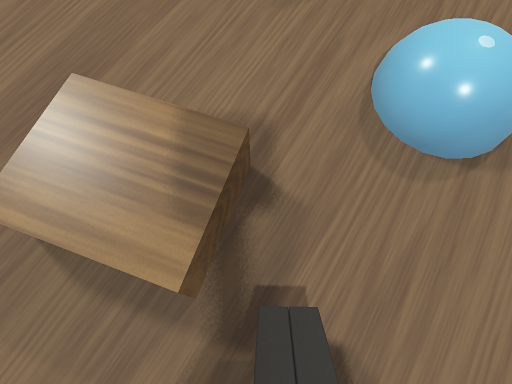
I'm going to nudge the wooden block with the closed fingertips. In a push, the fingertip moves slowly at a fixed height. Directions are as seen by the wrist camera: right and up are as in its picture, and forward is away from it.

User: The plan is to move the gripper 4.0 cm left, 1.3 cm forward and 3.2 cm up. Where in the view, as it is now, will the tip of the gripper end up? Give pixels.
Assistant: (174, 222)

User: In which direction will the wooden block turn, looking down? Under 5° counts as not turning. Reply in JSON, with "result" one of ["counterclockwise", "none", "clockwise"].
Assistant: {"result": "none"}

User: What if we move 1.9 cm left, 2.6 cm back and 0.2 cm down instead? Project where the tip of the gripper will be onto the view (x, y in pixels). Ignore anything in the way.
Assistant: (220, 371)

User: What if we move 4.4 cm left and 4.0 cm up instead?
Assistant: (152, 202)

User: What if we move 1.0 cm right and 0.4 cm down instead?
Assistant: (319, 334)
